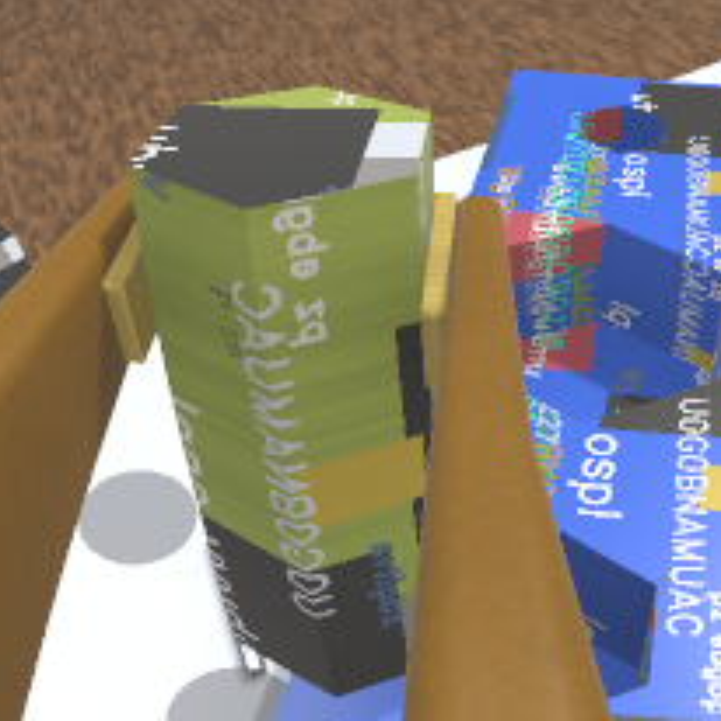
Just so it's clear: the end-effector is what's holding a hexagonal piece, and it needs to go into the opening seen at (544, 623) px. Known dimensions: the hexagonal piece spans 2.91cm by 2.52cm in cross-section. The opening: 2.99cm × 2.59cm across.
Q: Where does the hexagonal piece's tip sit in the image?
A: (352, 606)

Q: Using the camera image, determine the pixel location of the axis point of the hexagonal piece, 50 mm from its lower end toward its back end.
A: (298, 262)

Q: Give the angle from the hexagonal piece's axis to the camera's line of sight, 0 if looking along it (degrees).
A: 40.9°

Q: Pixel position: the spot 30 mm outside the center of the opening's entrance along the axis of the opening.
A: (552, 481)

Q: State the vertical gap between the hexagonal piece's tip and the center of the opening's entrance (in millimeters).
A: 3 mm

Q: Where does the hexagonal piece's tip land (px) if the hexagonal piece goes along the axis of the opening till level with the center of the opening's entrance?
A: (354, 616)

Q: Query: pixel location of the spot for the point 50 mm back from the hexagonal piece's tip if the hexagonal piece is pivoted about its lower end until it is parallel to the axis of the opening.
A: (297, 314)

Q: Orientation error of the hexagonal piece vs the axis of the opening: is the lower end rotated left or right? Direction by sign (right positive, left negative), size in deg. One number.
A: 0.7

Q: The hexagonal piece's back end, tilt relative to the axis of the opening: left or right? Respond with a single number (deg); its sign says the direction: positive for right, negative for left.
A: -0.7

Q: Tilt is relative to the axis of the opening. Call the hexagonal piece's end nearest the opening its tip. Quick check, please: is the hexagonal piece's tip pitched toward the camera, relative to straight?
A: Yes

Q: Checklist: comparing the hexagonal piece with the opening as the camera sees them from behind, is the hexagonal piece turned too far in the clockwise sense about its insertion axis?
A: No

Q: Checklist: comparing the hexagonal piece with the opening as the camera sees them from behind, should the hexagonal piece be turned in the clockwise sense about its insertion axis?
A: Yes
